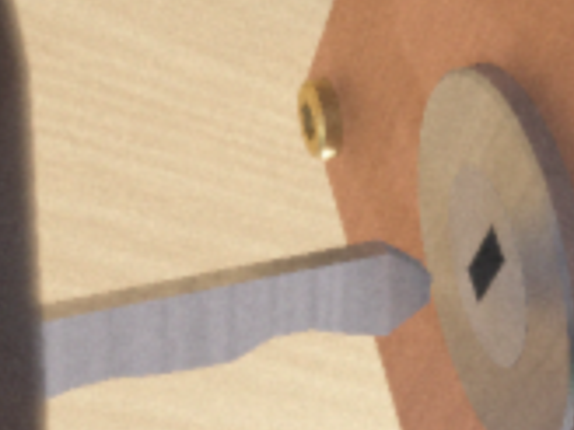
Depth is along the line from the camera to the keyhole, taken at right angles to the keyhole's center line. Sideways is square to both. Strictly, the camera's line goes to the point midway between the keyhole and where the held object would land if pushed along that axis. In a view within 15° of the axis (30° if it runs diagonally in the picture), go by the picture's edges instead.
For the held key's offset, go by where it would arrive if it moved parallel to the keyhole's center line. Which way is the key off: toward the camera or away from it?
Away from the camera, 4.3 mm.
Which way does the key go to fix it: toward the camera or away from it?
Toward the camera, 4.3 mm.
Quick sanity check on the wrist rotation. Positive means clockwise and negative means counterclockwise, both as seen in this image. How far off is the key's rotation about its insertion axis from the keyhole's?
-35°
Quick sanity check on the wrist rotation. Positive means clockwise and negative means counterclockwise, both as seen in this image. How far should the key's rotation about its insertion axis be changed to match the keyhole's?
35°
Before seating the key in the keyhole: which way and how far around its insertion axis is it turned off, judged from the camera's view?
counterclockwise 35°
